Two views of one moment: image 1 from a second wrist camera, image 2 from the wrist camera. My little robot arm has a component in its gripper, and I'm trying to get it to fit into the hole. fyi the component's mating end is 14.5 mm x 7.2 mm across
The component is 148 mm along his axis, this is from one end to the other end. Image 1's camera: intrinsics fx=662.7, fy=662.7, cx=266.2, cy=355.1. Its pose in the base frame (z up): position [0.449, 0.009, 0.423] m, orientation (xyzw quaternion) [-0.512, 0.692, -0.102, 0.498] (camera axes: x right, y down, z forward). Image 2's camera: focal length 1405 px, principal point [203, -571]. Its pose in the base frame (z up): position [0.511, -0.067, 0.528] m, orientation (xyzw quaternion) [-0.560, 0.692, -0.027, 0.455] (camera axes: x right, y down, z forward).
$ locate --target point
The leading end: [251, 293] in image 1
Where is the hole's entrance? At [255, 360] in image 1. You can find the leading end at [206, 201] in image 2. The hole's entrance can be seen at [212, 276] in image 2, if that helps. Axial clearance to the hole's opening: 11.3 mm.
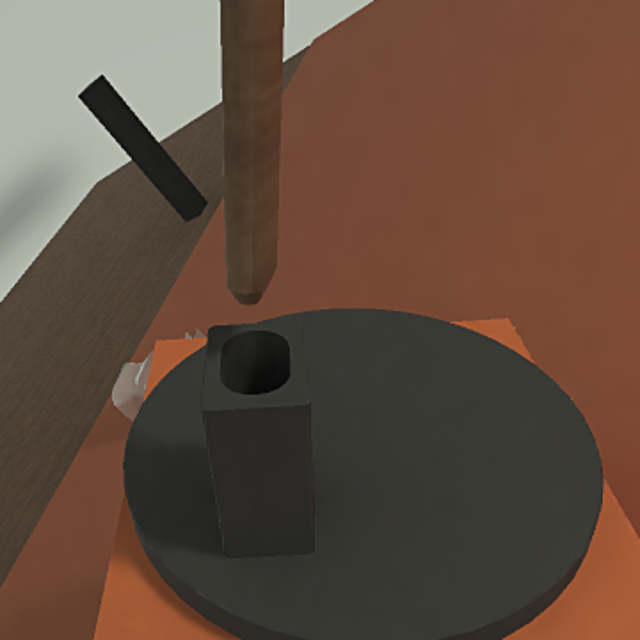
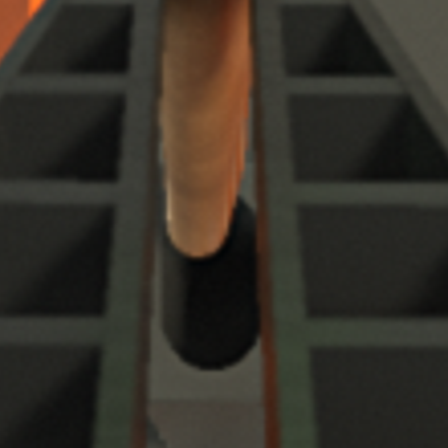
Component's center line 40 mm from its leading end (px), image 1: [253, 65]
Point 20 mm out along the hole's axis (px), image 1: [246, 267]
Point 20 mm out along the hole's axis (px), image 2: [199, 235]
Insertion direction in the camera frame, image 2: [0.08, 0.68, 0.73]
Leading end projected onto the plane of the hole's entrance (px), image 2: [213, 225]
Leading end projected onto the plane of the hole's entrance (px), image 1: [256, 343]
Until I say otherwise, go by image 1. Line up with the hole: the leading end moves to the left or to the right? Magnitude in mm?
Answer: Left, 0.5 mm
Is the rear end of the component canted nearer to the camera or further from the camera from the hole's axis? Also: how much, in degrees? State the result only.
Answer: Further, 1 degree
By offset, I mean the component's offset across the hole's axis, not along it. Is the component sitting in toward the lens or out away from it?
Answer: out
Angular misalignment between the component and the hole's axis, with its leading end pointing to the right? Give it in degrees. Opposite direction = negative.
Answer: -5
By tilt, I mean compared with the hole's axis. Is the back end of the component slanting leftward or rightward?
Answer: It slants rightward.
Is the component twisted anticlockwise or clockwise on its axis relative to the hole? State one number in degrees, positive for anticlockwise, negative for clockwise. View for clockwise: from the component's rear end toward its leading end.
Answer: -17
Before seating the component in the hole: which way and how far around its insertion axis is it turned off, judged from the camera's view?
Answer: clockwise 17°
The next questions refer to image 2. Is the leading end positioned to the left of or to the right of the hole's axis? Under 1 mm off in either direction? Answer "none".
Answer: none
